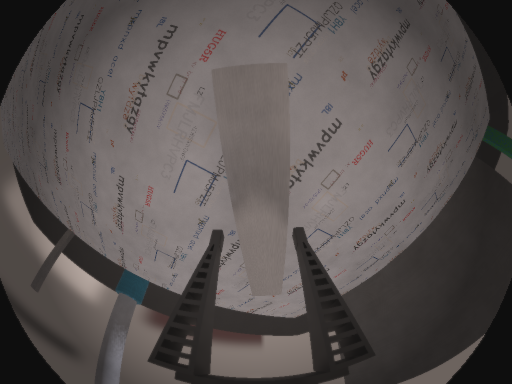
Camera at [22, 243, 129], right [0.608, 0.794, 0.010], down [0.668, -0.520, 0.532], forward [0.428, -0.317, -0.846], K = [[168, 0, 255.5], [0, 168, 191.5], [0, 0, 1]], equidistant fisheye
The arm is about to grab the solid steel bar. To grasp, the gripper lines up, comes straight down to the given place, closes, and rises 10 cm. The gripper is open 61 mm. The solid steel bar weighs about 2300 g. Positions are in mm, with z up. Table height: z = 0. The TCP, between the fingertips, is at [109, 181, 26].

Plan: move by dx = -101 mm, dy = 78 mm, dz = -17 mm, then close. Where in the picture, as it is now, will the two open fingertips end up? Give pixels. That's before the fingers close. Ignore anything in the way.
[213, 73] and [303, 71]

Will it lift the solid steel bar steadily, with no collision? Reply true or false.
false

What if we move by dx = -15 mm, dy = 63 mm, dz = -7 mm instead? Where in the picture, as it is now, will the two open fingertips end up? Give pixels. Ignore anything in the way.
[272, 180] and [345, 178]

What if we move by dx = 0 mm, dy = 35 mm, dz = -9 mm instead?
[254, 209] and [323, 206]
